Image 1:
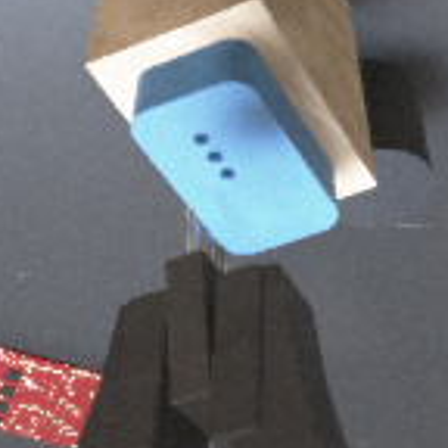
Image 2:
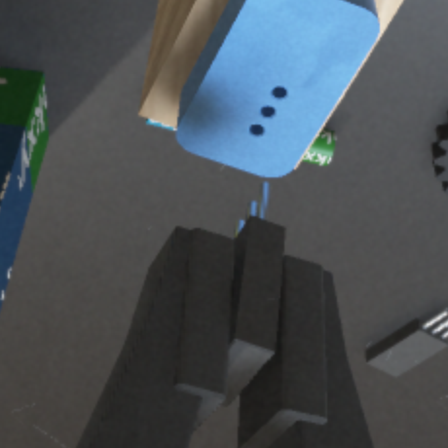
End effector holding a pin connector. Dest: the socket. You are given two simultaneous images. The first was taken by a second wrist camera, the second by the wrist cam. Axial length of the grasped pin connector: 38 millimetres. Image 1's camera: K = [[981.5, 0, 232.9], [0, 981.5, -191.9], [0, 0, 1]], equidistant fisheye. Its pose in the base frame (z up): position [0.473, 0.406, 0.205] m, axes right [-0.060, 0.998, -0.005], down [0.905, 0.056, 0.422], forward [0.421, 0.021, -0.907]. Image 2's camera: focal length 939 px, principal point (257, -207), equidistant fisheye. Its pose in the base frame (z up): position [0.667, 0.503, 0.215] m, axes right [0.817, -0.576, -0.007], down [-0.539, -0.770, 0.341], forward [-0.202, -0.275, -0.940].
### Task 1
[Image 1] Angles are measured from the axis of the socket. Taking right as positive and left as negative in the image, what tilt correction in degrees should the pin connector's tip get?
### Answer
4°
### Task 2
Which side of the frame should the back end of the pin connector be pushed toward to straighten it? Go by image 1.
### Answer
Left
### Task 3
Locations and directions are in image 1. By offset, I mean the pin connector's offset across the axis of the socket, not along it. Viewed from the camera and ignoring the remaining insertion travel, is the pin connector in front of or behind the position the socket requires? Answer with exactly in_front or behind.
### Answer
in_front
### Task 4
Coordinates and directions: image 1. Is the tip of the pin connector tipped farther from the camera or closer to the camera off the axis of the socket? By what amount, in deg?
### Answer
2° farther
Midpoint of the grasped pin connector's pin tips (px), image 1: (204, 230)
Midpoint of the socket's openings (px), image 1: (215, 157)
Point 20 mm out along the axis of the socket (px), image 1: (212, 240)
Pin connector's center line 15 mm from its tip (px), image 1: (209, 301)
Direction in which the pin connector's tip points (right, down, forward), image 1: [-0.07, -0.39, 0.92]
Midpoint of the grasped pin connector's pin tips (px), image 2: (253, 205)
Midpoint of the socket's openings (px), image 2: (267, 112)
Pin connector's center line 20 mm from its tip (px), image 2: (242, 289)
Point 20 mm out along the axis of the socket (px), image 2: (268, 185)
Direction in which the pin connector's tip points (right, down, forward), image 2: [0.08, -0.30, 0.95]
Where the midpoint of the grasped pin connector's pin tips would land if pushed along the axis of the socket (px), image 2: (254, 126)
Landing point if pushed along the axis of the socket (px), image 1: (207, 141)
